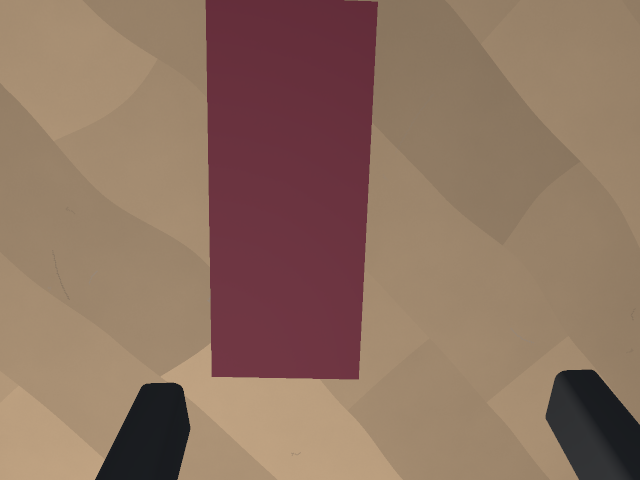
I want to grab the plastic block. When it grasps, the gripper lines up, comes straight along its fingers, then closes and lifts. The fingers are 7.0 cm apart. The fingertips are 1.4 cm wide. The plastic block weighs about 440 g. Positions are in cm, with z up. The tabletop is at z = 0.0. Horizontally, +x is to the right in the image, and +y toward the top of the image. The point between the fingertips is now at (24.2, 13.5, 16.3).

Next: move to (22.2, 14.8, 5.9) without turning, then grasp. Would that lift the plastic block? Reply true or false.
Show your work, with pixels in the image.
Open fingertips: (193, 233) and (376, 228)
Their height above the table: 5.9 cm
Way in: clear.
Between the pads: nothing. They close 0.4 cm short of it.
Answer: false

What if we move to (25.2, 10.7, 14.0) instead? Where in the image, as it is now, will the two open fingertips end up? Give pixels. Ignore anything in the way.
(255, 461) and (536, 451)
